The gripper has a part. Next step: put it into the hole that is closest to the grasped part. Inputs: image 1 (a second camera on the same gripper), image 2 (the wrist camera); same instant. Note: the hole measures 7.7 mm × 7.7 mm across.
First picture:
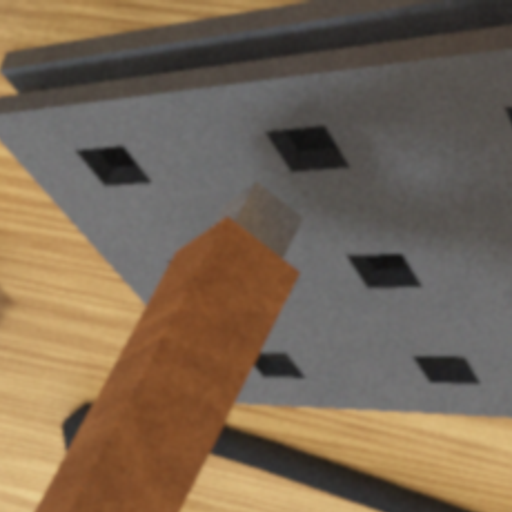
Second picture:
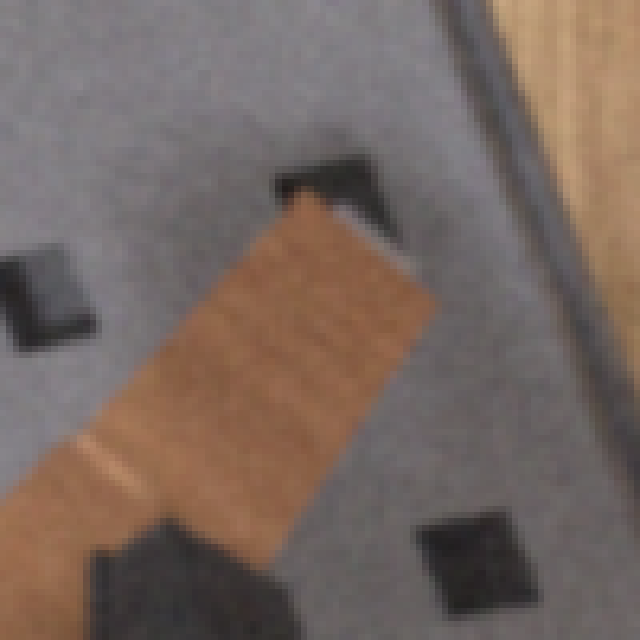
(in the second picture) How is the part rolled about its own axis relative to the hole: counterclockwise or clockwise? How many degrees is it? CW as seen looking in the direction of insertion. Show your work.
Across its leading end, its midline runs from (310, 236) to (389, 303)
Matched to the hole, that would run from (332, 222) to (368, 317)
So it's rolled about 31° counterclockwise
=> Counterclockwise, 31°

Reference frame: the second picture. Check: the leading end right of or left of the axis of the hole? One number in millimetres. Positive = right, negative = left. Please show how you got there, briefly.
Leading end at (350, 269), hole at (337, 215)
Gap along the axis ≈ 12.1 mm
Pushed straight in, it lands at (407, 206)
Its miss has a component of 70.4 px right
Scale that way ≈ 13.88 px/mm
Offset = 70.4 / 13.88 = 5.1 mm
=> 5.1

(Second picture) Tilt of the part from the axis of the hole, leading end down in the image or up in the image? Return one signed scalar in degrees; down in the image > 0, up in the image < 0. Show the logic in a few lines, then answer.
Leading end at (350, 269)
50 mm back along its center line: (125, 554)
If it were straight, that would be at (27, 624)
The difference has a component of 86.9 px up in the image
At about 17.39 px/mm, that's 86.9 / 17.39 = 5.0 mm
Its tail end leans asin(5.0 / 50) = 6° that way, so its leading end points down in the image
=> 6

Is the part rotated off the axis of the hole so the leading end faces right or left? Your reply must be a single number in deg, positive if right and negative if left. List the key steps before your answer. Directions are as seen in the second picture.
Leading end at (350, 269)
50 mm back along its center line: (125, 554)
If it were straight, that would be at (27, 624)
The difference has a component of 96.0 px right
At about 18.66 px/mm, that's 96.0 / 18.66 = 5.1 mm
Its tail end leans asin(5.1 / 50) = 6° that way, so its leading end points left
=> -6

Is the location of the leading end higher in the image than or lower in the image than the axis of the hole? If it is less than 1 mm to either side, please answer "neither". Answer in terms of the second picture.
Higher

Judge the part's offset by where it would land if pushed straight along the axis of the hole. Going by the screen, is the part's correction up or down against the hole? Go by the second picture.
The correction is down on the screen.
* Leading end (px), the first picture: (263, 210)
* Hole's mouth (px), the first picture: (307, 149)
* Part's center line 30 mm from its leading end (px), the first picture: (148, 429)
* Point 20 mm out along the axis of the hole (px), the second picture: (233, 322)
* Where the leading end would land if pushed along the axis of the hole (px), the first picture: (295, 120)

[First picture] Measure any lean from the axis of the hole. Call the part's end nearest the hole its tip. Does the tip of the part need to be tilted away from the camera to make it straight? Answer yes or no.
no

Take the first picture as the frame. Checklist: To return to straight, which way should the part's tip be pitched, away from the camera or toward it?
The tip should be pitched 5° toward the camera.
